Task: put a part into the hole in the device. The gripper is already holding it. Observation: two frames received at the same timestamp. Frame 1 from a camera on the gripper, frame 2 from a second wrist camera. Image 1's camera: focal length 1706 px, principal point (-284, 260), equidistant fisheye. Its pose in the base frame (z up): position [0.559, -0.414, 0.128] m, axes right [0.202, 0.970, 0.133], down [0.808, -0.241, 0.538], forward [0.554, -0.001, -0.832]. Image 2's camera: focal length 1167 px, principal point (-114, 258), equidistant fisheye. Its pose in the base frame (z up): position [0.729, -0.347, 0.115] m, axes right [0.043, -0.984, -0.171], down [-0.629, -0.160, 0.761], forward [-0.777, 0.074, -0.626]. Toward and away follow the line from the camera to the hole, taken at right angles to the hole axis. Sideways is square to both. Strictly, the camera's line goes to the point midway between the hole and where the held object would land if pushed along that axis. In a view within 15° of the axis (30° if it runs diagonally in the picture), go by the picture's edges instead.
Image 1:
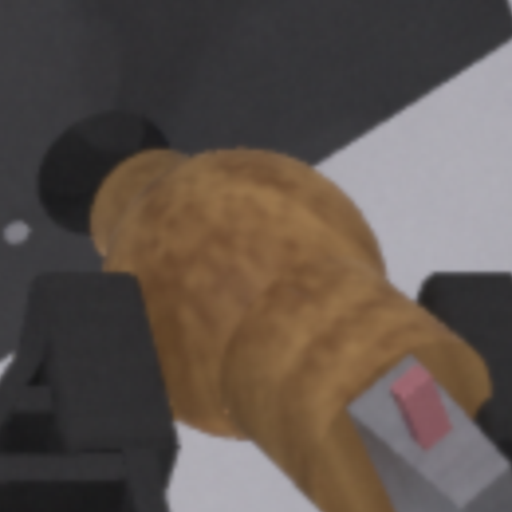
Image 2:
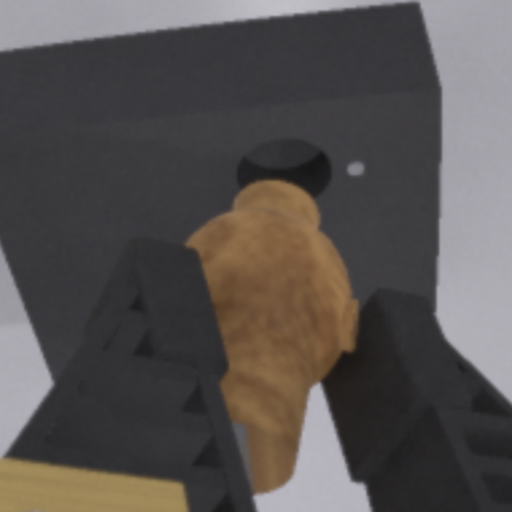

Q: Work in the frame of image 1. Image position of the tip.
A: (144, 206)

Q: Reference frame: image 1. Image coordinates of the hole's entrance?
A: (105, 174)

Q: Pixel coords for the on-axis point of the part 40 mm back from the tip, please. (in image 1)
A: (463, 491)

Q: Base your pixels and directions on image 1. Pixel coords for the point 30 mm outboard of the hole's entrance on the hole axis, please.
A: (244, 397)

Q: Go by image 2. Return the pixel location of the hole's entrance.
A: (284, 173)

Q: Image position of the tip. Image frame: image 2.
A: (276, 210)

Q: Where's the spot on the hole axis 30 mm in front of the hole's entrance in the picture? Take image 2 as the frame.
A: (297, 383)

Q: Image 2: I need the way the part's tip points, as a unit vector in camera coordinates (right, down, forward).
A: [0.35, -0.74, 0.58]

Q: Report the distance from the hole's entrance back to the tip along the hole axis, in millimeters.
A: 6.0 mm

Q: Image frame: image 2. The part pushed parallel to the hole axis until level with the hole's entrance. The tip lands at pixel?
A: (273, 173)

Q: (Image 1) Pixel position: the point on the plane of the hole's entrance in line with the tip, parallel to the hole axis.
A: (119, 168)

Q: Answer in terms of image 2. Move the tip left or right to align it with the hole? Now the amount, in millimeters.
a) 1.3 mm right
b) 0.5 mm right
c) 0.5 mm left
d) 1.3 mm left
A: a

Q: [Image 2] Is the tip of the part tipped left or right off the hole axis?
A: right

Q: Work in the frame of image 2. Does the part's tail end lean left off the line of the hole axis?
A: yes
